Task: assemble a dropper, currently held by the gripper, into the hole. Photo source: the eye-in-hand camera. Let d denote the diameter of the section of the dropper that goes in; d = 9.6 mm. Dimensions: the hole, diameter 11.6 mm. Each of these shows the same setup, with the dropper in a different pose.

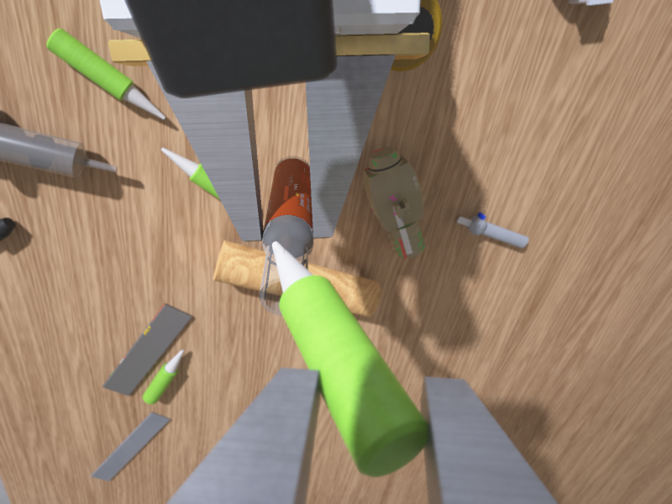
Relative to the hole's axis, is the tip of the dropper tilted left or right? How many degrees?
22° left
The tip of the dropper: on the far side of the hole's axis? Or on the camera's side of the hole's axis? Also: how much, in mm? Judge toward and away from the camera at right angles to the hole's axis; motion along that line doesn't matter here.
18.2 mm to the camera's side
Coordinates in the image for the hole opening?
[284, 297]

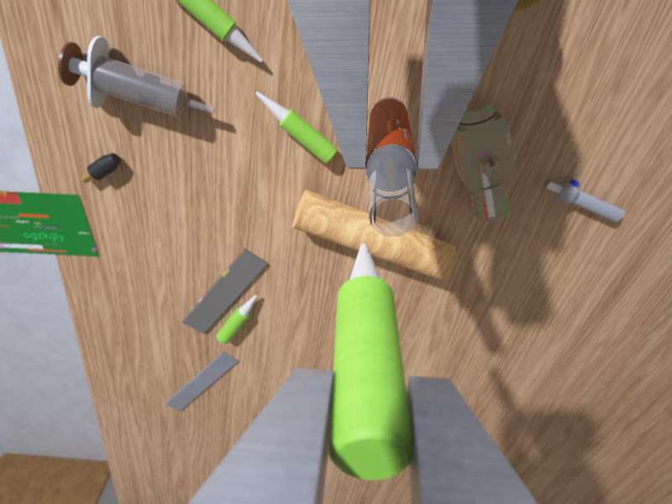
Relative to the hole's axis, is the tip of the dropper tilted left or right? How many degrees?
3° left
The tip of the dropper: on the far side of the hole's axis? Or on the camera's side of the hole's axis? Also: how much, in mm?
3.6 mm to the far side
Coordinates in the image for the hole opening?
[393, 216]

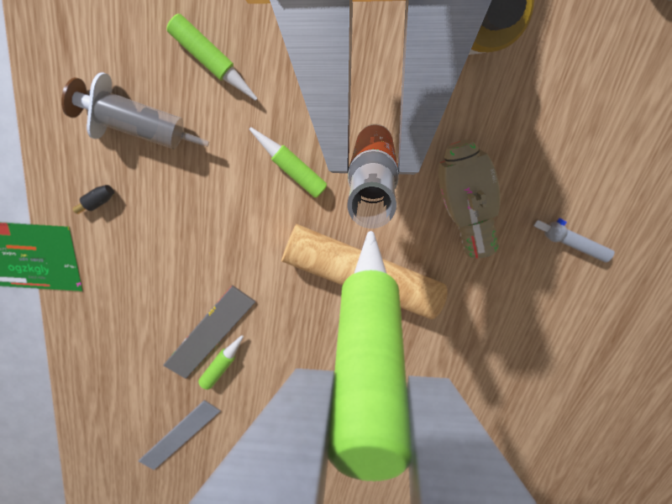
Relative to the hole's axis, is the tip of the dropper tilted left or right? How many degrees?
1° left
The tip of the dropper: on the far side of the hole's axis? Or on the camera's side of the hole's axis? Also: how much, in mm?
4.9 mm to the far side
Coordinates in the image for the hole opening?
[371, 205]

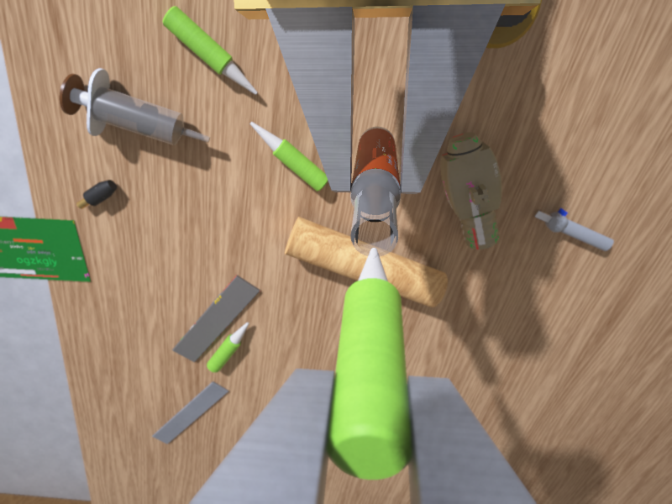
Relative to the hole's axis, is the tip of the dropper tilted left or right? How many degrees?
0°
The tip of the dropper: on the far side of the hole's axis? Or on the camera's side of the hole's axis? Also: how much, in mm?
0.0 mm
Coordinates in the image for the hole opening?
[374, 236]

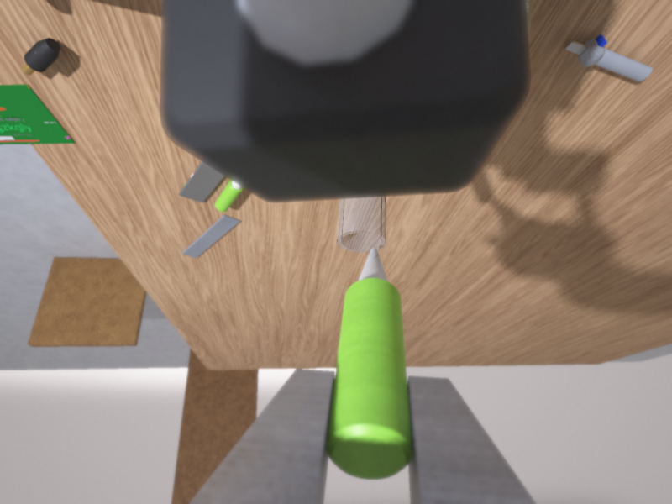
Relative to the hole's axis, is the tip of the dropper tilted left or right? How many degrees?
1° right
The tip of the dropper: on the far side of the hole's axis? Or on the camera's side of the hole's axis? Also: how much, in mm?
1.9 mm to the camera's side
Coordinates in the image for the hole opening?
[361, 242]

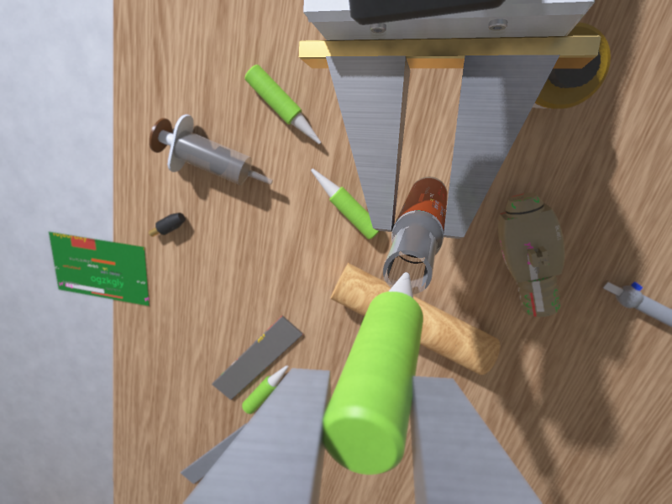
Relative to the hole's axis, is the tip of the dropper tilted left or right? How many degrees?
0°
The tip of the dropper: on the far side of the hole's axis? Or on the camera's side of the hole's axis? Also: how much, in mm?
0.1 mm to the camera's side
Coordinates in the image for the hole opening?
[407, 273]
